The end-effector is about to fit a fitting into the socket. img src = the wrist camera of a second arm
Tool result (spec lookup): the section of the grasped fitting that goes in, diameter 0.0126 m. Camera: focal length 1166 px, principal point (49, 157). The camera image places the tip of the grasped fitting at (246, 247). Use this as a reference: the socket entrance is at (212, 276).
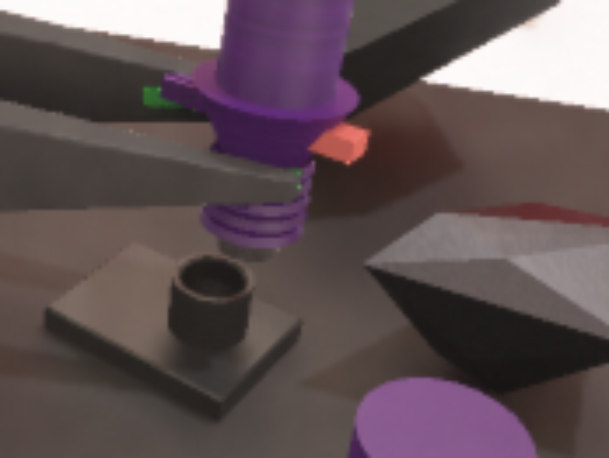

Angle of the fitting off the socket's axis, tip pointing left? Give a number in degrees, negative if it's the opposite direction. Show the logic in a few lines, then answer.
Tip at (246, 247)
50 mm back along its center line: (287, 15)
If it were straight, that would be at (276, 24)
The difference has a component of 10.2 px right
At about 5.52 px/mm, that's 10.2 / 5.52 = 1.8 mm
Its rear end leans asin(1.8 / 50) = 2° that way, so its tip points left
=> 2
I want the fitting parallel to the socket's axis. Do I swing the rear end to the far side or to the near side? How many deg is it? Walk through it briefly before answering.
If it were straight, the fitting would be seen about 55° from end-on
It's seen about 61° from end-on
Its rear end leans 61 - 55 = 6° to the far side, so its tip points to the near side
=> 6 degrees to the near side
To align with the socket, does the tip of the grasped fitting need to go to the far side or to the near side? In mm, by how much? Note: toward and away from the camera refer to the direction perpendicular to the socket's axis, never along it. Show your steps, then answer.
Tip at (246, 247), socket at (212, 276)
Gap along the axis ≈ 8.8 mm
Pushed straight in, it lands at (241, 281)
Its miss has a component of 1.1 px to the near side
Scale that way ≈ 2.85 px/mm
Offset = 1.1 / 2.85 = 0.4 mm
=> 0.4 mm to the far side
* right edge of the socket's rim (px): (244, 280)
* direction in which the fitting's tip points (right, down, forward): [-0.08, 0.90, 0.43]
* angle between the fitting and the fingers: 93 degrees
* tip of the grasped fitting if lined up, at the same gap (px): (217, 242)
